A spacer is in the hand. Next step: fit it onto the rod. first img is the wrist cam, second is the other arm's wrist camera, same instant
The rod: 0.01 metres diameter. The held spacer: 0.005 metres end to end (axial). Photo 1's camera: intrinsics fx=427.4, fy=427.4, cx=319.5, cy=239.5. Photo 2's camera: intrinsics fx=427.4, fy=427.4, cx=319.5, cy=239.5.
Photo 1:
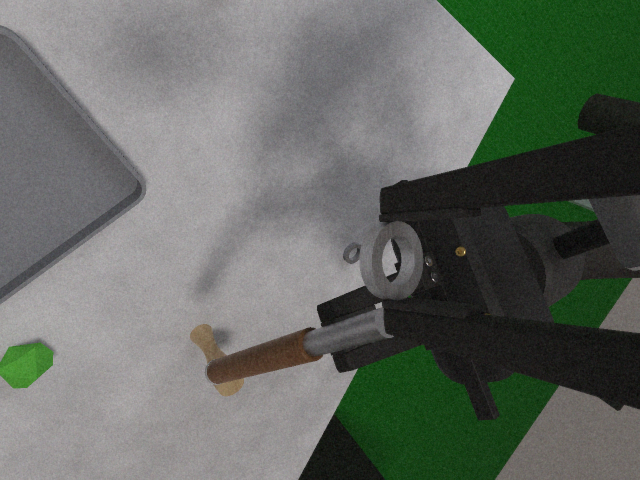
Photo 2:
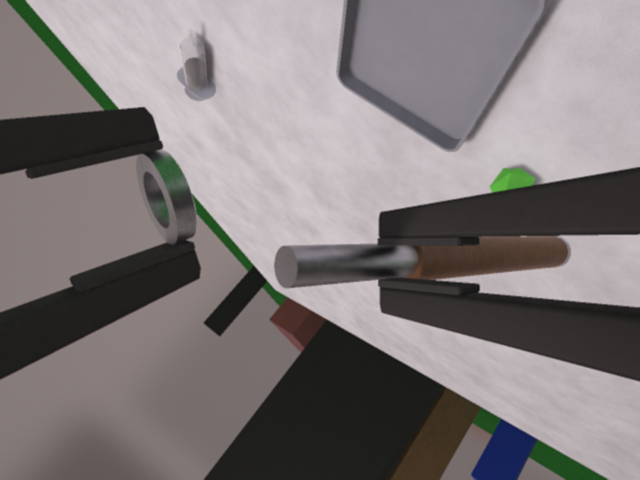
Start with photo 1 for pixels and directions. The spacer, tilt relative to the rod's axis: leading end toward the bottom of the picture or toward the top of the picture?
Up
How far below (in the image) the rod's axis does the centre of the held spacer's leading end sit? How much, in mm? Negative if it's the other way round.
-17.0
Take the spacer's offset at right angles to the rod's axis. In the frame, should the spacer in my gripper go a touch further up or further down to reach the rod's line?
down
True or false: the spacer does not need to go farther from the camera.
False
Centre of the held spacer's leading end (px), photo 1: [385, 260]
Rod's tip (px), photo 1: [386, 322]
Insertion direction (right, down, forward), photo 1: [-0.59, 0.35, 0.73]
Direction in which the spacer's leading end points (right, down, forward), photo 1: [-0.64, 0.02, 0.77]
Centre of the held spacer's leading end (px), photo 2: [175, 194]
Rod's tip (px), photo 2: [285, 266]
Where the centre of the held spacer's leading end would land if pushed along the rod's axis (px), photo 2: [255, 198]
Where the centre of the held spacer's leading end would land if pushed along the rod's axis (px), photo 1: [338, 280]
